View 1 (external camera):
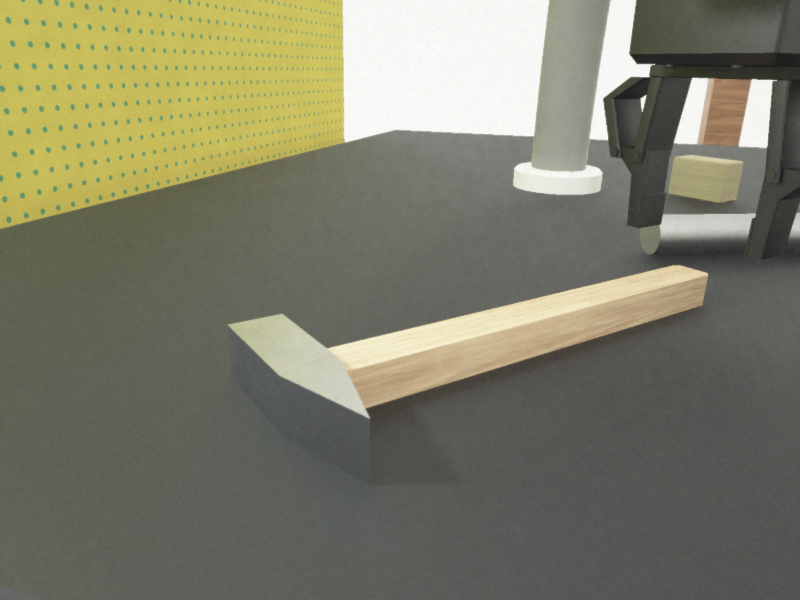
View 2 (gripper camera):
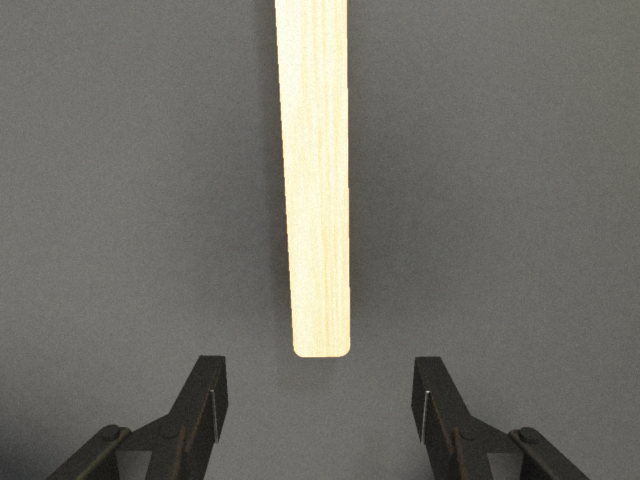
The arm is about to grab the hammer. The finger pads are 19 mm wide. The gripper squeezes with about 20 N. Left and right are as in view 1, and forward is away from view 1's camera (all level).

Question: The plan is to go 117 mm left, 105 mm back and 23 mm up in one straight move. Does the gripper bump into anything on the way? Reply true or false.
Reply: false
